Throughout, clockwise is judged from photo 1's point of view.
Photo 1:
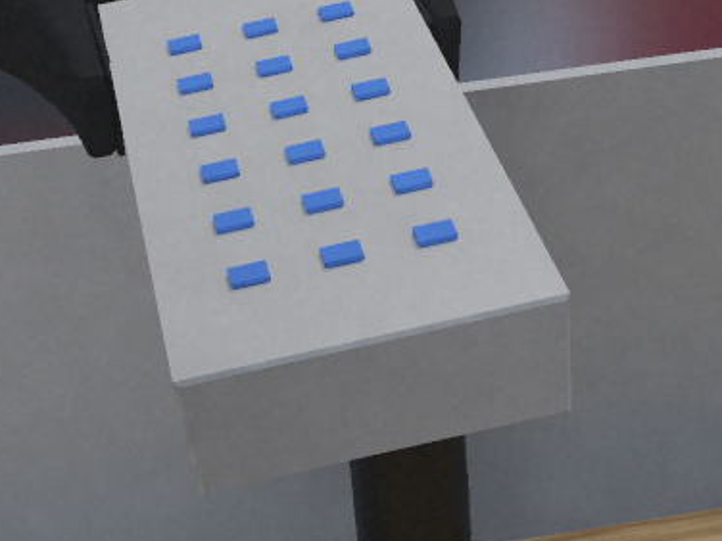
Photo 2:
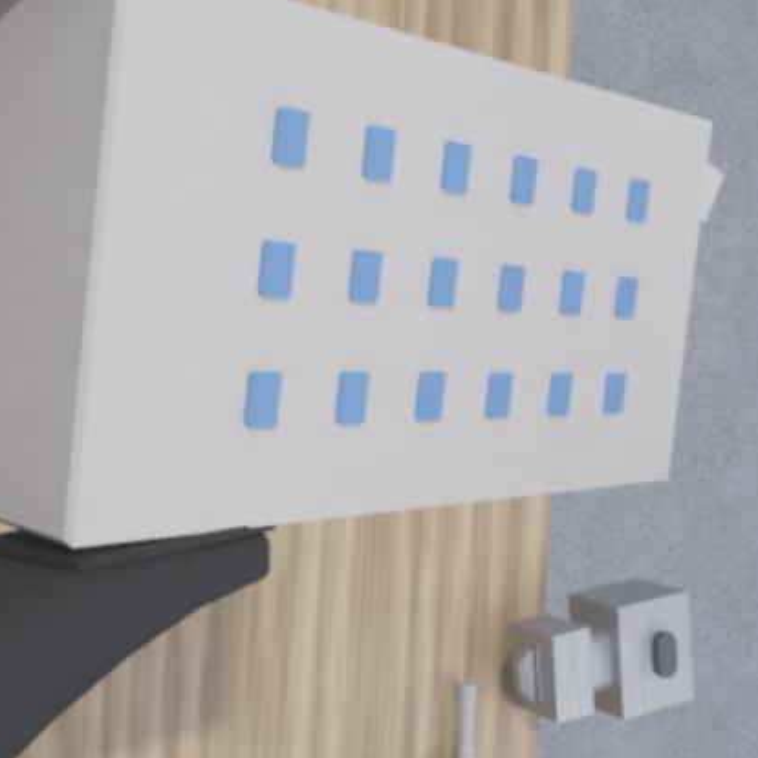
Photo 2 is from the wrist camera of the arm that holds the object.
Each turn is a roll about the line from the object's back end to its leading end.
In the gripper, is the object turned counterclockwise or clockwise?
counterclockwise
